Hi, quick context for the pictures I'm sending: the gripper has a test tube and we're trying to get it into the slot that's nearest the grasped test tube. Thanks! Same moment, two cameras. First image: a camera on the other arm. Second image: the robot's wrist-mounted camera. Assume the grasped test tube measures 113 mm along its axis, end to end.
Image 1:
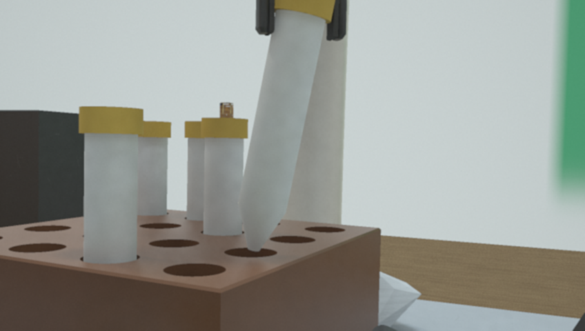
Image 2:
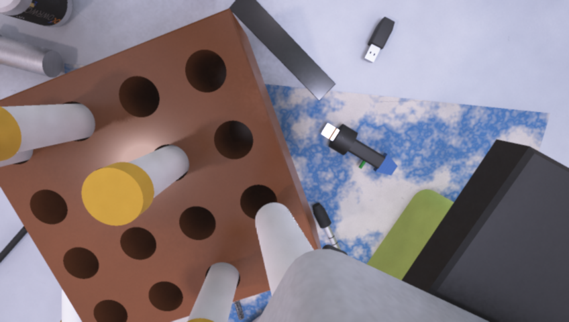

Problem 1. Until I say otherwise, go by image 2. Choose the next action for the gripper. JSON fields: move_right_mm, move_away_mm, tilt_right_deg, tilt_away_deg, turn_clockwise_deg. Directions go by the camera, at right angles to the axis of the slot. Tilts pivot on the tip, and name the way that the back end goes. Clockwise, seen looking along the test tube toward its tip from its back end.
{"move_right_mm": -7.6, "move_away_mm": -2.8, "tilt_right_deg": -9, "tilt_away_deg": 6, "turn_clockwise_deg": 0}
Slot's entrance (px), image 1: (250, 252)
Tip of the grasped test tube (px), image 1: (253, 249)
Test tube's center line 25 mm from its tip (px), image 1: (264, 194)
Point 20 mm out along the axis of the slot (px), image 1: (251, 208)
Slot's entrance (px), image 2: (258, 202)
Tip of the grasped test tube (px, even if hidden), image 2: (269, 210)
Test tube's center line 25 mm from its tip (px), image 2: (275, 224)
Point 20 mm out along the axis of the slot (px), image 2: (255, 214)
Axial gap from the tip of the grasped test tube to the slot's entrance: 2.8 mm
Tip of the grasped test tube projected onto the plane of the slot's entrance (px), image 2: (269, 208)
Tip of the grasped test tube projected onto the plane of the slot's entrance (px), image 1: (253, 255)

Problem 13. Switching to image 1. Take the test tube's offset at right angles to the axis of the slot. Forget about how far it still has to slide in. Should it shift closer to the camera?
No

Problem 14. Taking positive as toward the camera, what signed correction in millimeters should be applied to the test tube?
-8.0 mm
